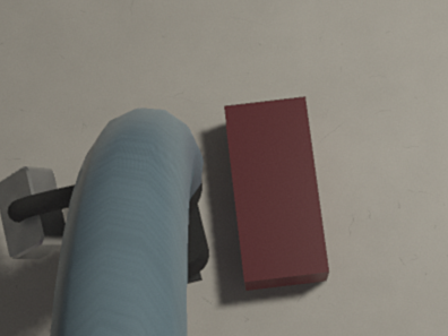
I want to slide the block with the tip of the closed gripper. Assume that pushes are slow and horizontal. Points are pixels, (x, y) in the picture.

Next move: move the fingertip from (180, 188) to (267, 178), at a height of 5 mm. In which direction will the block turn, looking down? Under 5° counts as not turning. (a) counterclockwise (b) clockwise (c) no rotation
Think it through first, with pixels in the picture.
In the picture, it goes mostly right.
The center of mass is at (275, 194).
The push's line passes above the center of mass.
Pushing right, above the center of mass, turns it clockwise.
Answer: b
